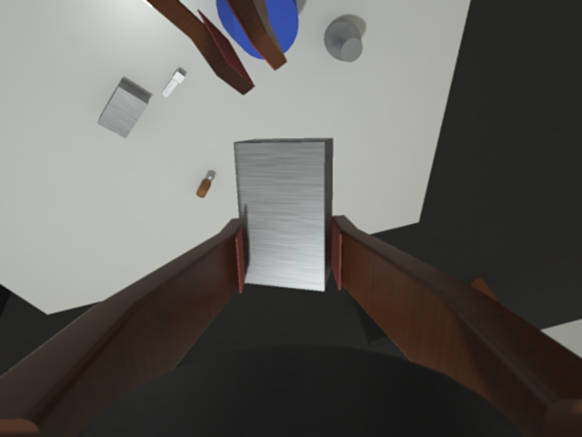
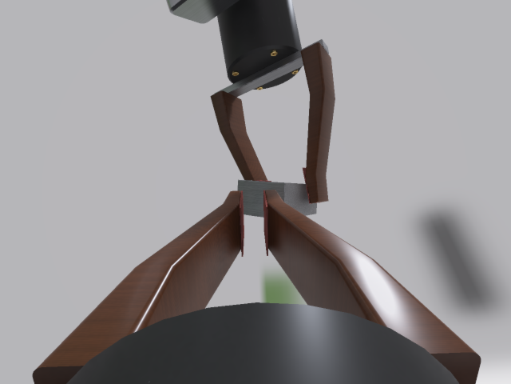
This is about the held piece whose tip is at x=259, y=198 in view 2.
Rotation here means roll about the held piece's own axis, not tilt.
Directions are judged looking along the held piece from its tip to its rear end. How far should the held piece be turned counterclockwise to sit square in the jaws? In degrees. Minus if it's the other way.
15.9
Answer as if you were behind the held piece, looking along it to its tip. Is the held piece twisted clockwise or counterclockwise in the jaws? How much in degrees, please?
counterclockwise, 15.9°
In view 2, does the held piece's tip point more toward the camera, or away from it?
toward
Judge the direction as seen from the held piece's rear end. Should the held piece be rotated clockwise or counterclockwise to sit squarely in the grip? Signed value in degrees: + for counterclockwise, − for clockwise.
-15.9
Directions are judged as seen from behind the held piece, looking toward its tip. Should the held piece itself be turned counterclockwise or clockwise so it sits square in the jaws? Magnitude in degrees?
clockwise, 15.9°
